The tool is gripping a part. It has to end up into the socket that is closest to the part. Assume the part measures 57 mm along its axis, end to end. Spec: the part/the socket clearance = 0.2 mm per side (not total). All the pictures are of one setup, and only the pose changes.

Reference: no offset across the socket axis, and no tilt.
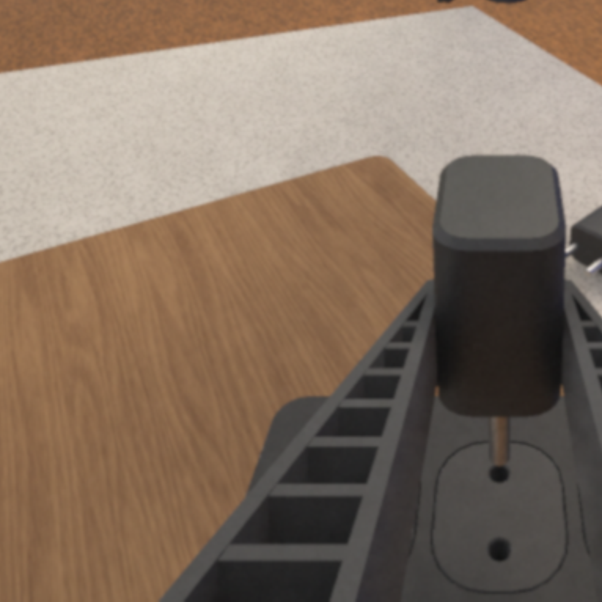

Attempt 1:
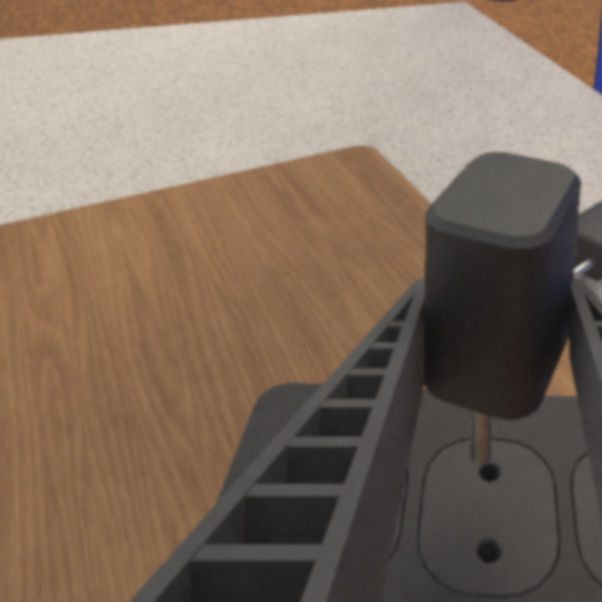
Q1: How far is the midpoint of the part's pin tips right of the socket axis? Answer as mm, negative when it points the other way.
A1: 0.1
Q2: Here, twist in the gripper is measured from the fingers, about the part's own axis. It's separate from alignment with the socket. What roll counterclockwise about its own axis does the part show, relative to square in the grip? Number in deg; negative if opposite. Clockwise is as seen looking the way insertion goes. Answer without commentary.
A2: -20
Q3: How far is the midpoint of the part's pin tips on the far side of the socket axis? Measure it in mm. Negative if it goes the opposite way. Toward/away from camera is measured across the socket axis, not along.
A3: 4.3
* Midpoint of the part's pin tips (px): [496, 423]
